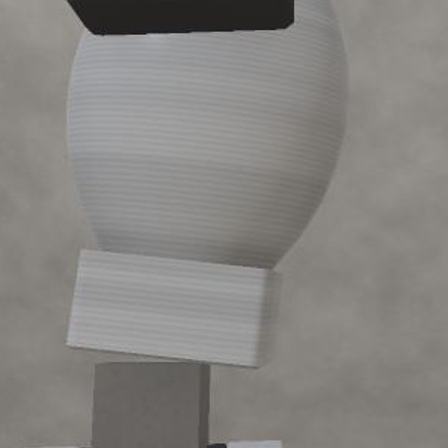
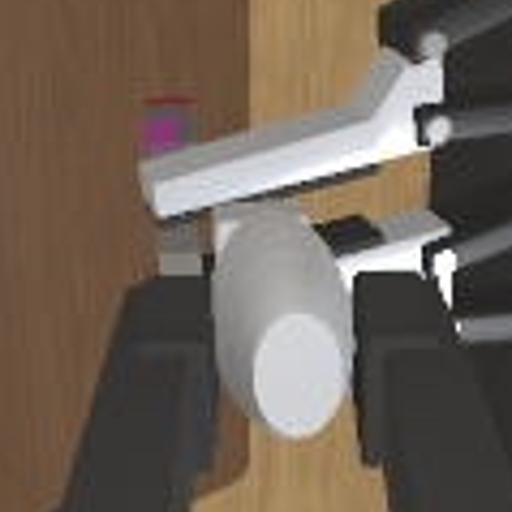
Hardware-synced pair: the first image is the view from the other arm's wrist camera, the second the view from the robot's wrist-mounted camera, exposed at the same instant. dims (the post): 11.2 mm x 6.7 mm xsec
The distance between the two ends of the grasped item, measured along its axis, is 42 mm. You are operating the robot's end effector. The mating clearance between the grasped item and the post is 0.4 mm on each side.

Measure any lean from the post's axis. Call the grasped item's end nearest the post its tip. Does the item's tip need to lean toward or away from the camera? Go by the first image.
It needs to lean toward the camera.
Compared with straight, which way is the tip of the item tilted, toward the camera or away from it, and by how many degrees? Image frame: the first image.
Away from the camera, 2°
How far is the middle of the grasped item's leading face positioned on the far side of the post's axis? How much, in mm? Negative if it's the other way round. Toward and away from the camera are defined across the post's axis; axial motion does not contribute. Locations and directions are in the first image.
-12.9
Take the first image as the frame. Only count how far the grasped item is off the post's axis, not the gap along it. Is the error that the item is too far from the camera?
No
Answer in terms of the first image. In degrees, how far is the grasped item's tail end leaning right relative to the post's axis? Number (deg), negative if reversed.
6
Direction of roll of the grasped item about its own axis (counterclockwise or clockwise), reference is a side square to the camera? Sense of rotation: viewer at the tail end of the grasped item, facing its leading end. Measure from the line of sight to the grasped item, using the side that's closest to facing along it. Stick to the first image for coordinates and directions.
Clockwise
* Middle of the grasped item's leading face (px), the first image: (175, 355)
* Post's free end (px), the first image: (154, 362)
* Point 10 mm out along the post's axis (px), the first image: (157, 271)
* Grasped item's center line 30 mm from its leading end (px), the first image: (215, 57)
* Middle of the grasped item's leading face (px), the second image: (258, 256)
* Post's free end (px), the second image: (181, 285)
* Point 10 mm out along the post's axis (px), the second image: (184, 316)
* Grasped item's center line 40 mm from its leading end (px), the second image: (295, 368)
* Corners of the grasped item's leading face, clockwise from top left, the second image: (211, 204), (298, 197), (302, 306), (218, 313)
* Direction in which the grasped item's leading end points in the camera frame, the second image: [-0.16, -0.29, 0.94]
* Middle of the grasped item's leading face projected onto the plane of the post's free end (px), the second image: (257, 253)
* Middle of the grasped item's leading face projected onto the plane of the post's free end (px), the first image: (175, 368)
